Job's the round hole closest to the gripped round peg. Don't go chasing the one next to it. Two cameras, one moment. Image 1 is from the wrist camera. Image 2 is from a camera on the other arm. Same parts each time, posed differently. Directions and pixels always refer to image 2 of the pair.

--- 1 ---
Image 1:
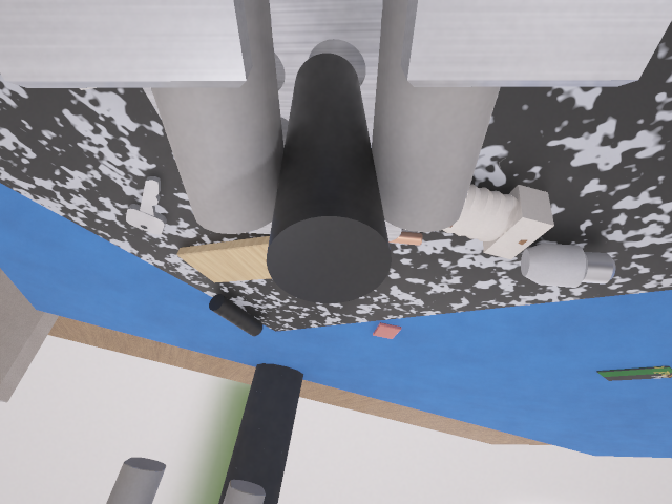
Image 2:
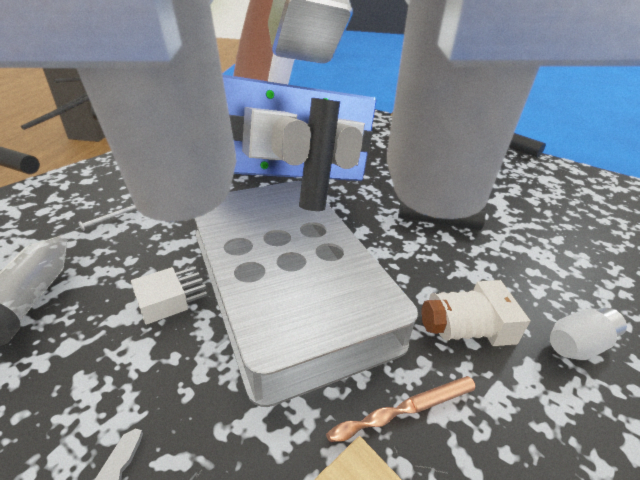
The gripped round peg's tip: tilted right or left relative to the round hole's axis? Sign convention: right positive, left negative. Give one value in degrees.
-5
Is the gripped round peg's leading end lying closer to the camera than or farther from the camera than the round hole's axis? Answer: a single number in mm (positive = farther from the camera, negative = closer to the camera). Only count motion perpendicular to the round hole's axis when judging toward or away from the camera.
3
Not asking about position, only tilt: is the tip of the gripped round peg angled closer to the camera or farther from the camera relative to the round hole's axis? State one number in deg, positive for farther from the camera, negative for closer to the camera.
-17
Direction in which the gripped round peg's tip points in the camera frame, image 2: [-0.13, 0.93, 0.34]

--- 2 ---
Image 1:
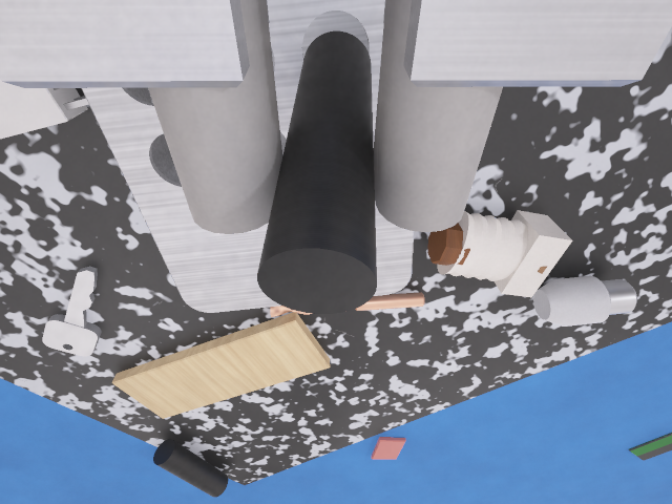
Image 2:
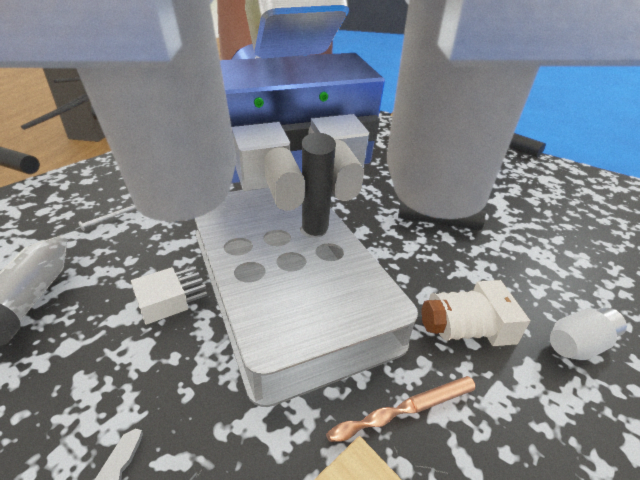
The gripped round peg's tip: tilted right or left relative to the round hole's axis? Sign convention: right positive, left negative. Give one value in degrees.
0
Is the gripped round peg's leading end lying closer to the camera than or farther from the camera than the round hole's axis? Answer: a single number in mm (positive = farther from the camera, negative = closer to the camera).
-2
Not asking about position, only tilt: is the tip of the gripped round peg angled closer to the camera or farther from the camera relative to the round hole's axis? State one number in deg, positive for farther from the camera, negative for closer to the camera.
16
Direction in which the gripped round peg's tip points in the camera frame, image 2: [-0.04, 0.60, 0.80]

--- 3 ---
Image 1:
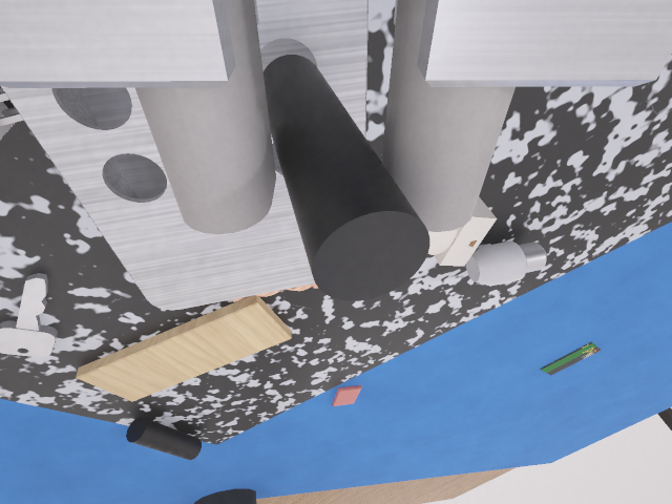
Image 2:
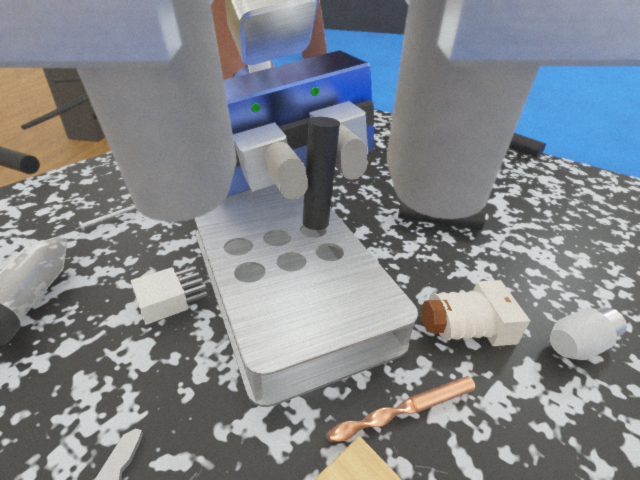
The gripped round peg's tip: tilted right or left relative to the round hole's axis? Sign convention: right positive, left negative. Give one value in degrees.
-2
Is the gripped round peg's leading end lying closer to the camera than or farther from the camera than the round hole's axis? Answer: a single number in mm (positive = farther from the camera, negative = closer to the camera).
-1
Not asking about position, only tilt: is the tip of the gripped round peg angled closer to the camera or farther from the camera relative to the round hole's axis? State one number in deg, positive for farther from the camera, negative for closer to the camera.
-2
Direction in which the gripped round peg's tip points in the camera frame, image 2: [-0.08, 0.82, 0.57]

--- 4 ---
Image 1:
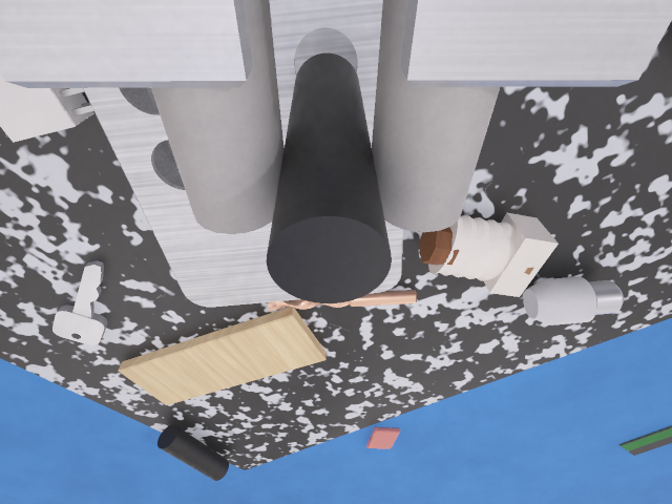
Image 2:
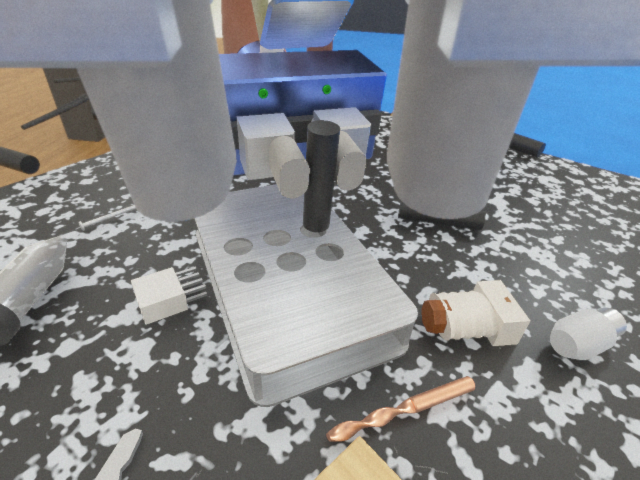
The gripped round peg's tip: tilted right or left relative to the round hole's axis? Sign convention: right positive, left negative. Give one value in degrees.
-1
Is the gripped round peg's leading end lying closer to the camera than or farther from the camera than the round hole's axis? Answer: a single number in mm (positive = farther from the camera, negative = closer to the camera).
-3
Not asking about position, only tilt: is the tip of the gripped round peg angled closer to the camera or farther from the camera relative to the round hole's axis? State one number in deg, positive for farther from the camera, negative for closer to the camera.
6
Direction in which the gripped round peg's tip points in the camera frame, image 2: [-0.07, 0.74, 0.67]

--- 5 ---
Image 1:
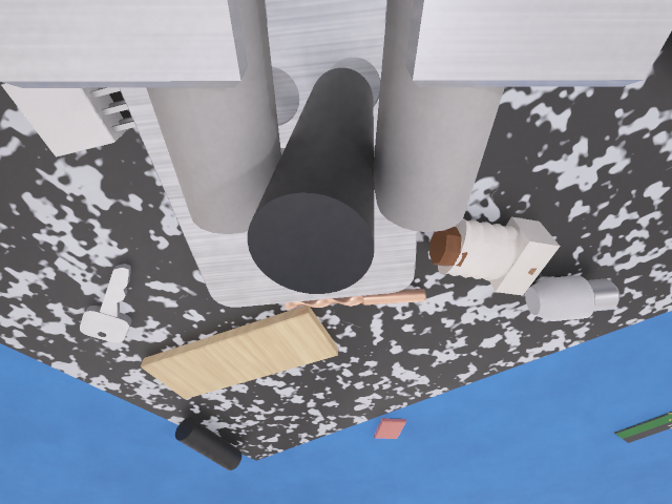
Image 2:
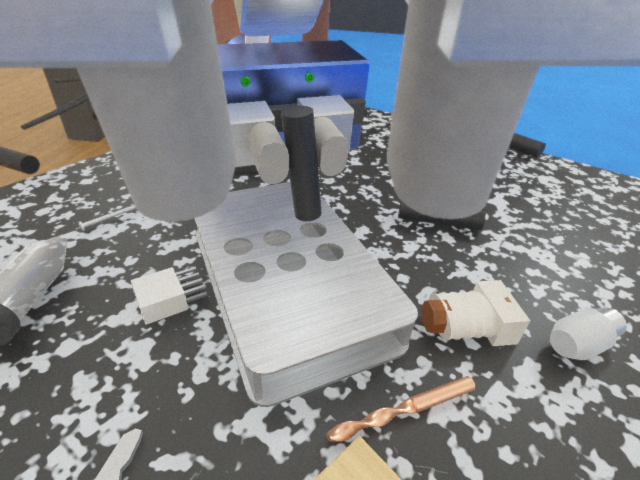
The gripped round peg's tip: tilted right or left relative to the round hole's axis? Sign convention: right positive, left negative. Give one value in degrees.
7
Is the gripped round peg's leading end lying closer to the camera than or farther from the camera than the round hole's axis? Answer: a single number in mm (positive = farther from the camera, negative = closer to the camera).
-1
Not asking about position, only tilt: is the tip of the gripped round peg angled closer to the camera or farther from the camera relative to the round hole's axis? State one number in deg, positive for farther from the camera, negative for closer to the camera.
2
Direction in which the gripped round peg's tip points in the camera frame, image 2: [0.07, 0.78, 0.62]

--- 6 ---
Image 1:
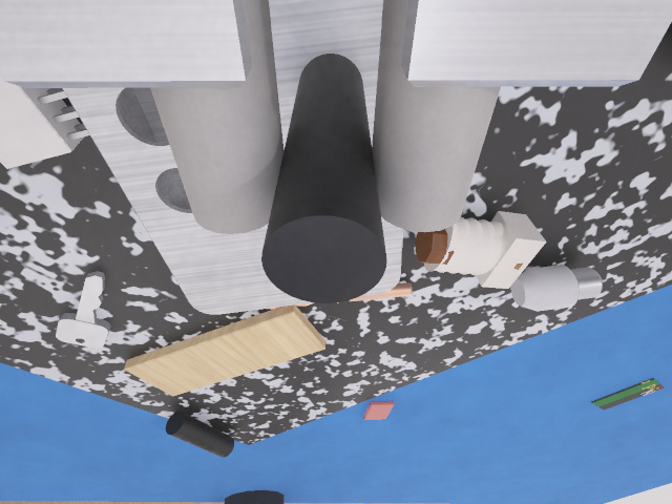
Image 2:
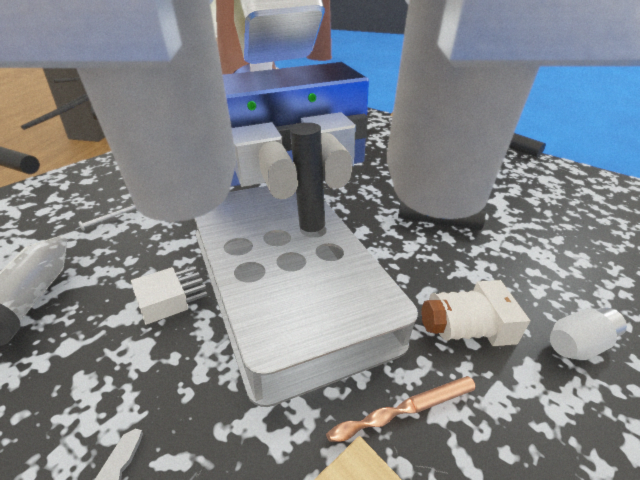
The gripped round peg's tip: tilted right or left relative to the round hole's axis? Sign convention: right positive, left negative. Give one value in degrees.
5
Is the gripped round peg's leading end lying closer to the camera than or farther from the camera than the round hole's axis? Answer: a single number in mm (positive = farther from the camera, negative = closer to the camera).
2
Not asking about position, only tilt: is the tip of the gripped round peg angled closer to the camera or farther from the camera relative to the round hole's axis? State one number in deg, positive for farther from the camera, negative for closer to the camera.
2
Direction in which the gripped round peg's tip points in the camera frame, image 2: [0.05, 0.78, 0.62]
